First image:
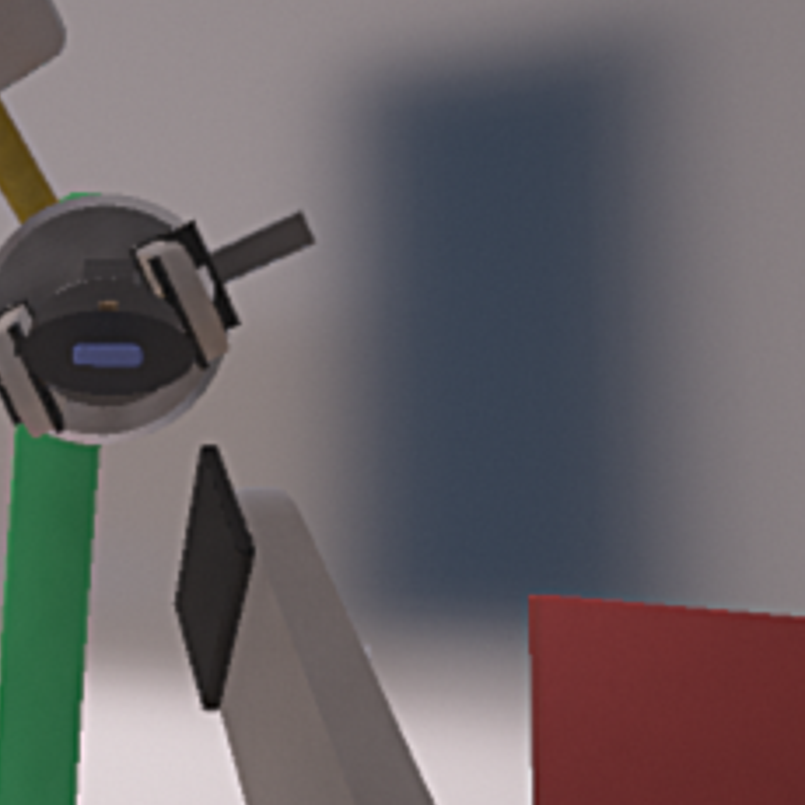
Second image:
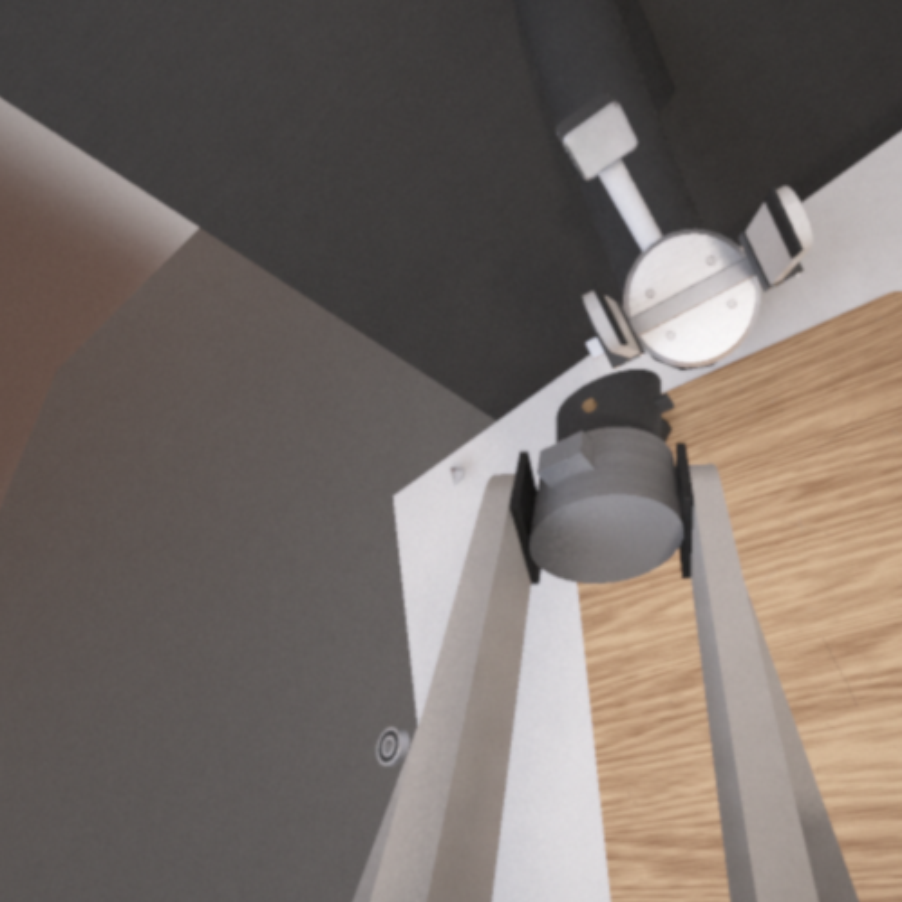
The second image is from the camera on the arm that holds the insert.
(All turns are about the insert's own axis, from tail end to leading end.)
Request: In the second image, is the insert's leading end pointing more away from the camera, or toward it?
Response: Away
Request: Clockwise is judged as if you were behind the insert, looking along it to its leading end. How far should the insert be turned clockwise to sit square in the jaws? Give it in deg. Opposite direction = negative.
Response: 27
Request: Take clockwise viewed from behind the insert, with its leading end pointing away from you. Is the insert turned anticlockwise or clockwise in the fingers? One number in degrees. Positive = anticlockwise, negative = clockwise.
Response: 27
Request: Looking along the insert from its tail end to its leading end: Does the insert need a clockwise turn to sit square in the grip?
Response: Yes
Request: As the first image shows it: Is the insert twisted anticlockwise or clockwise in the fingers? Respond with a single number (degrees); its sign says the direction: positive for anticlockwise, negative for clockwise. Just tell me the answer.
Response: -27
